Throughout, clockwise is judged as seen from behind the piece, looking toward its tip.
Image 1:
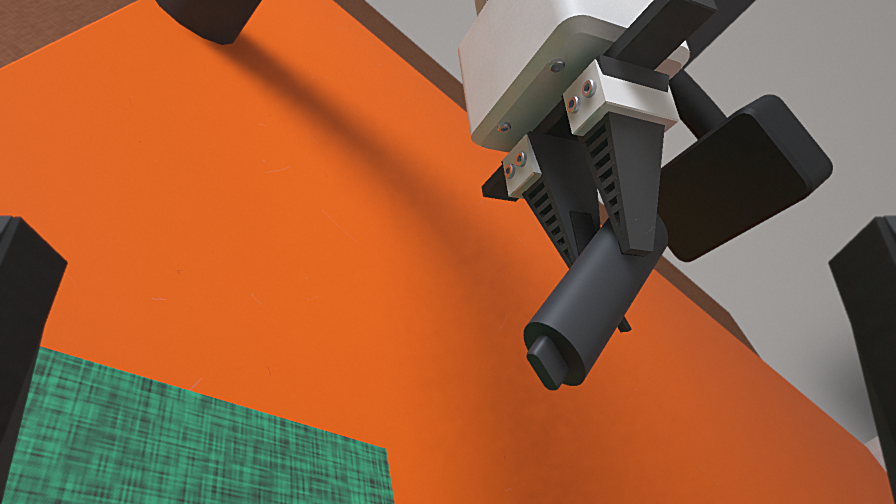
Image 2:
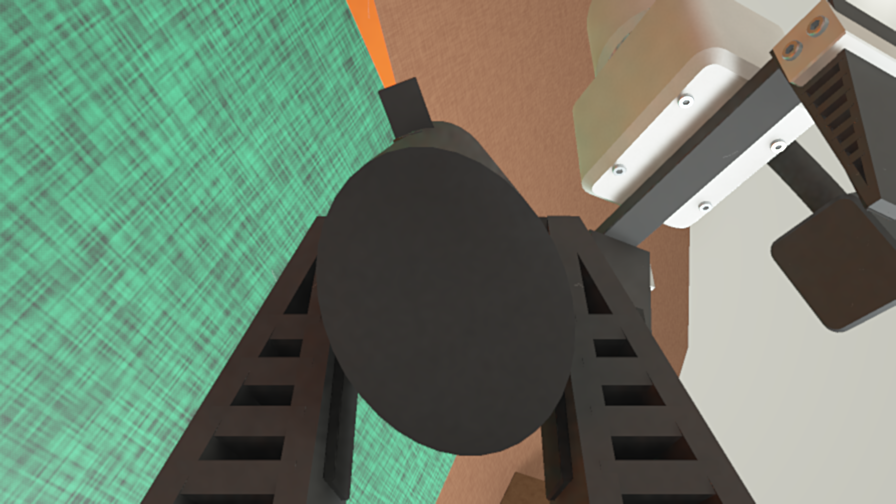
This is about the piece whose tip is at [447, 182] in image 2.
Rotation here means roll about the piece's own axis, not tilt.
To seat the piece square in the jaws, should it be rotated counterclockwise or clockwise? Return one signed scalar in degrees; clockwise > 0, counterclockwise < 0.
20
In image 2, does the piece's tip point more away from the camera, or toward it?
Away
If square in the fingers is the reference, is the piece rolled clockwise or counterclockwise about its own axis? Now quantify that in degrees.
20° counterclockwise
